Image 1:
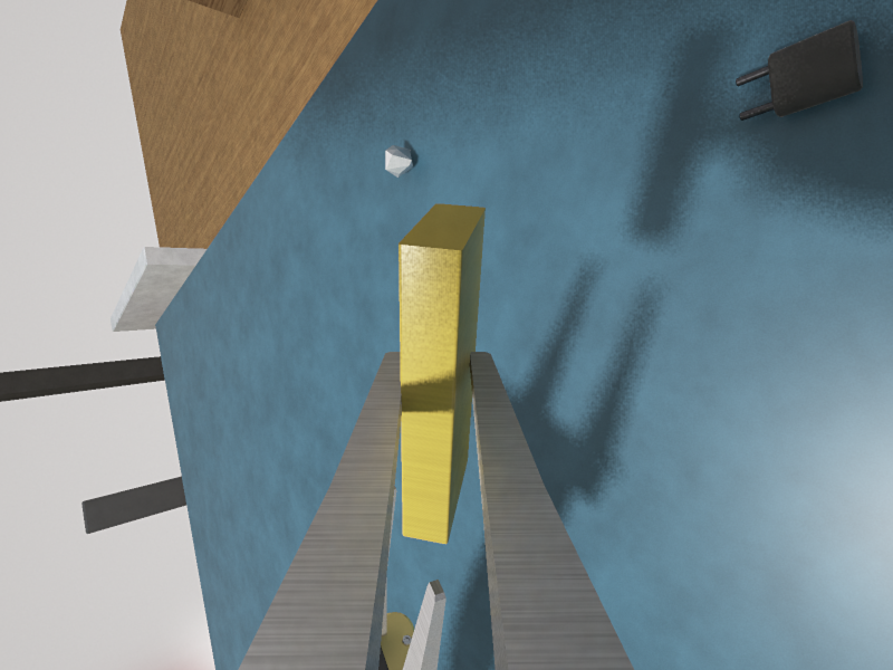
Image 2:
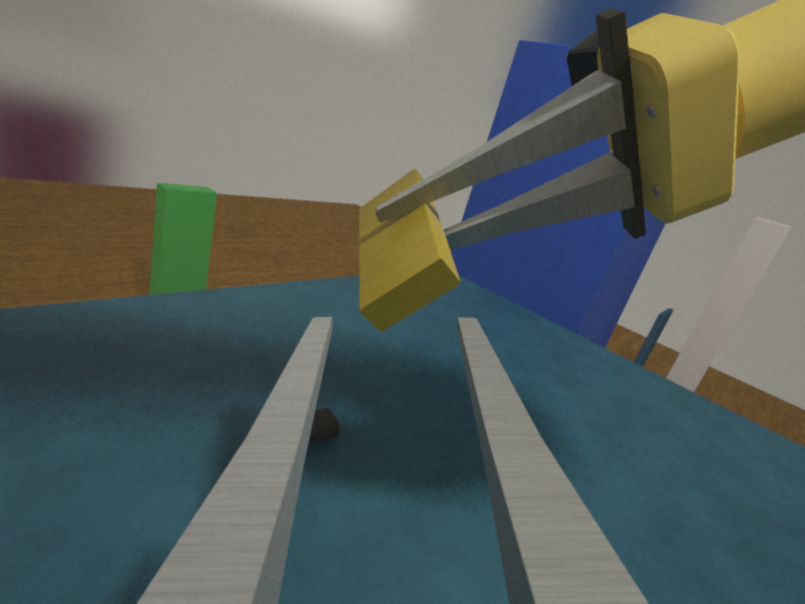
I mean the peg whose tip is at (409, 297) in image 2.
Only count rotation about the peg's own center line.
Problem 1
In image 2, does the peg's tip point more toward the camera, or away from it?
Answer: toward

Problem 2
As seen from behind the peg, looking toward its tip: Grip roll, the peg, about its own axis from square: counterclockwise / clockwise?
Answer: clockwise

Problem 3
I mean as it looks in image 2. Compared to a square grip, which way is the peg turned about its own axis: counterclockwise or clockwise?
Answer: counterclockwise

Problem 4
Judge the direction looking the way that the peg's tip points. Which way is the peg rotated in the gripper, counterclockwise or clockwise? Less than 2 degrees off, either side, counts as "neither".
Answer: clockwise

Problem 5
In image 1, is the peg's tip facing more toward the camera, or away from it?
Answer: away
